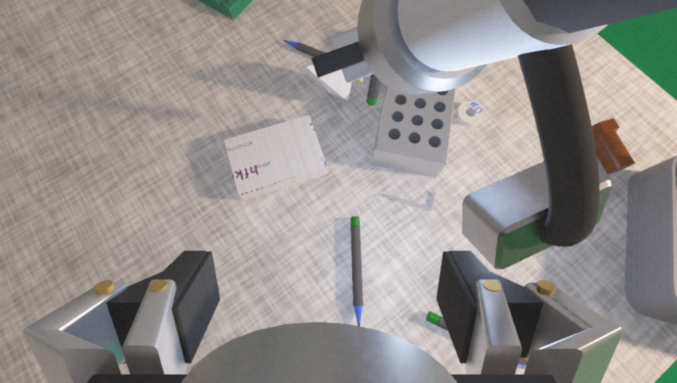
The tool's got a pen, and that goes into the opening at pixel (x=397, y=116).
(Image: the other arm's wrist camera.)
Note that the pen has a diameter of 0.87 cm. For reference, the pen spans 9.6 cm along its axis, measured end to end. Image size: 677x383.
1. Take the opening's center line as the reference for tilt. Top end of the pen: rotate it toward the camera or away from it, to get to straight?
Away
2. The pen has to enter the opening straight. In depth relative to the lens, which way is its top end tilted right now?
Toward the lens
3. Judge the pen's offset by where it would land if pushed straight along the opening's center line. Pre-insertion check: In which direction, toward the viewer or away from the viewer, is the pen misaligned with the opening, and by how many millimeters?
Toward the viewer, 14 mm
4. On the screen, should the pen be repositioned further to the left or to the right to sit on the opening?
It should be repositioned further to the right.
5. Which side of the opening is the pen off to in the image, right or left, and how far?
Left, 25 mm
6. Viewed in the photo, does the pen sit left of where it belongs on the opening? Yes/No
Yes
